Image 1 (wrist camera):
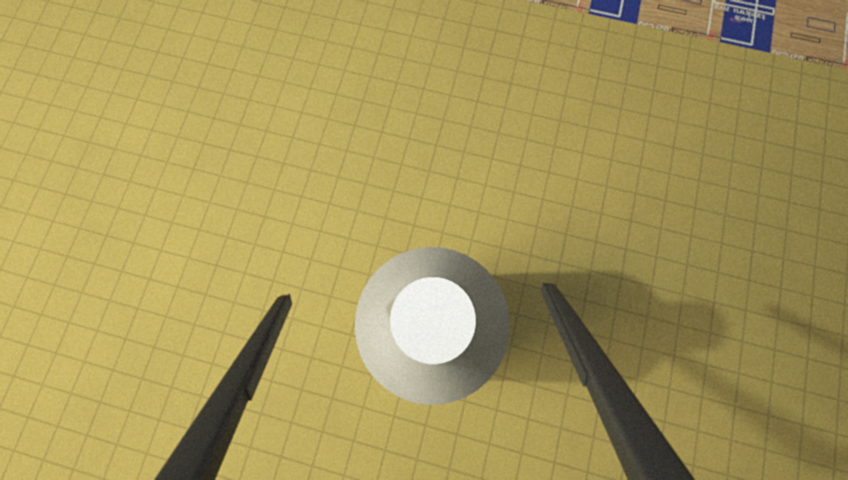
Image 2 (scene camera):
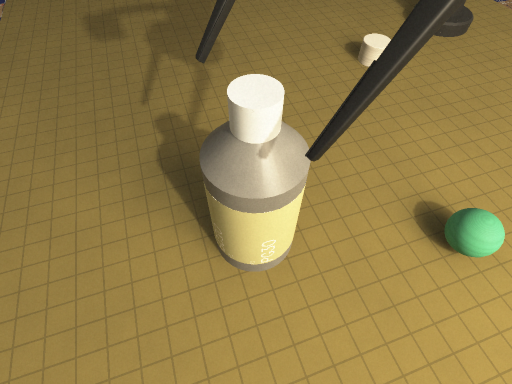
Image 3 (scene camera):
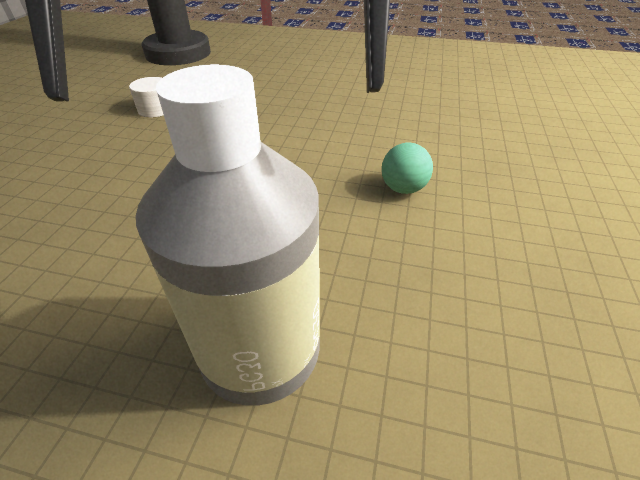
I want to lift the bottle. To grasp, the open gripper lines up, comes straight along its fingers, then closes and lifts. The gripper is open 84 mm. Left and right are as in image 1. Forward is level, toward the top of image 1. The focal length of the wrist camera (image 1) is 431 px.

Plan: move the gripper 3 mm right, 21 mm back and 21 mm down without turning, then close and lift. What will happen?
It slips out as the fingers close.

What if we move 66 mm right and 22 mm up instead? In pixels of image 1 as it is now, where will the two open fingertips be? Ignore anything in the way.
[498, 292] and [794, 279]

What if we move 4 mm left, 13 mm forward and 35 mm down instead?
[310, 273] and [509, 264]
